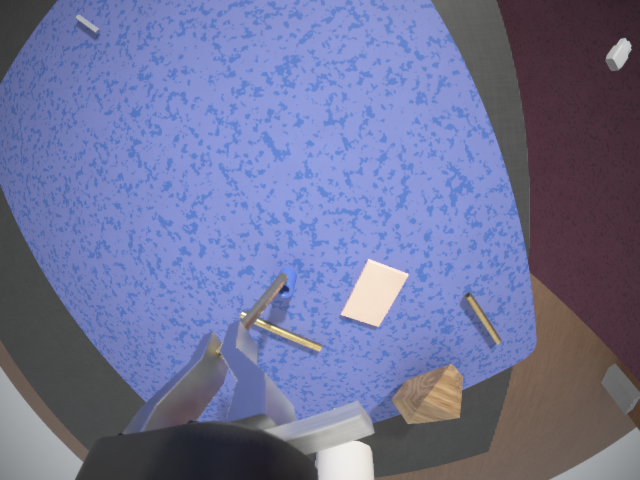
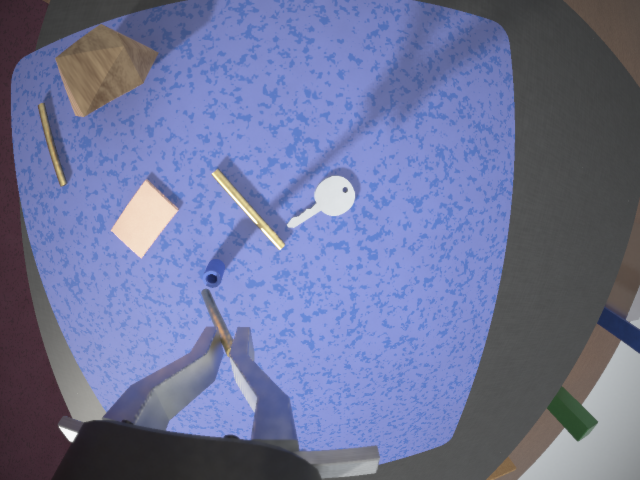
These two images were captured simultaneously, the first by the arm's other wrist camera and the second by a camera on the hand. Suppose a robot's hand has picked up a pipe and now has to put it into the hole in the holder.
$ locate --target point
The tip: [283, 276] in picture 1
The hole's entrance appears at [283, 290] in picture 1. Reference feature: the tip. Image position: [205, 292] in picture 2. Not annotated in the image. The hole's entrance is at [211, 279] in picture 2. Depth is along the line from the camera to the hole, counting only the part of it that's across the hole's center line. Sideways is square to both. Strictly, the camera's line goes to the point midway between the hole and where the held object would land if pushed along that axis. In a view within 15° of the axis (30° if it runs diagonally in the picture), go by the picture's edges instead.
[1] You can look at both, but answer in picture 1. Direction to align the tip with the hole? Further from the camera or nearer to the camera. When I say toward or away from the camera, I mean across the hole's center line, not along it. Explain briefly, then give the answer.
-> Picture 1: tip at [283, 276], hole at [283, 290]
Picture 2: tip at [205, 292], hole at [211, 279]
Let g be the gap along the axis, d the offset away from picture 1's camera, and s the offset to the right in picture 1
s ≈ -2.4 mm
In picture 1 it looks -8.2 mm out along the axis: 0.53 g + 0.85 d + 0.01 s = -8.2
In picture 2 it looks 10.0 mm out along the axis: 0.46 g - 0.85 d - 0.24 s = 10.0
Solving: g = 1.3 mm, d = -10.4 mm
Answer: Further

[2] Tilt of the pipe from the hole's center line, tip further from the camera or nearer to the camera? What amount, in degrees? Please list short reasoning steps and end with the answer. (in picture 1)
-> Tip at [283, 276]
50 mm back along its center line: [241, 330]
If it were straight, that would be at [268, 324]
The difference has a component of 18.2 px further from the camera
At about 1.5 px/mm, that's 18.2 / 1.5 = 12.1 mm
Its tail end leans asin(12.1 / 50) = 14° that way, so its tip points nearer to the camera
Answer: 14° nearer

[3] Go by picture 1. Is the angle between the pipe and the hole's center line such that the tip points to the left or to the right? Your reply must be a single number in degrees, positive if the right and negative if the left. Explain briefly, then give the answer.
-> Tip at [283, 276]
50 mm back along its center line: [241, 330]
If it were straight, that would be at [268, 324]
The difference has a component of 25.9 px to the left
At about 1.99 px/mm, that's 25.9 / 1.99 = 13.0 mm
Its tail end leans asin(13.0 / 50) = 15° that way, so its tip points to the right
Answer: +15
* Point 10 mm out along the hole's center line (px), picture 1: [281, 298]
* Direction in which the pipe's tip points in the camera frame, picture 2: [-0.50, -0.27, 0.82]
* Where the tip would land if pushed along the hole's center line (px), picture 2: [206, 292]
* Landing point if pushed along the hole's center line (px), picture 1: [284, 275]

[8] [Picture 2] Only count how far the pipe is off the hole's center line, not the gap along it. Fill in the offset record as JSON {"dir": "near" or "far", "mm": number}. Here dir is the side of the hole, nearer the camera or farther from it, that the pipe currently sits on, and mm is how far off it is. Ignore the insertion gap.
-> {"dir": "far", "mm": 10.6}

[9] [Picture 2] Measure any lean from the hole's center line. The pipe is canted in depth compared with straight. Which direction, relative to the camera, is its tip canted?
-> Away from the camera

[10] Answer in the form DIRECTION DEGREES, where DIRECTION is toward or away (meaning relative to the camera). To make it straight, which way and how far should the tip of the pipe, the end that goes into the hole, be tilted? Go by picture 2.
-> toward 10
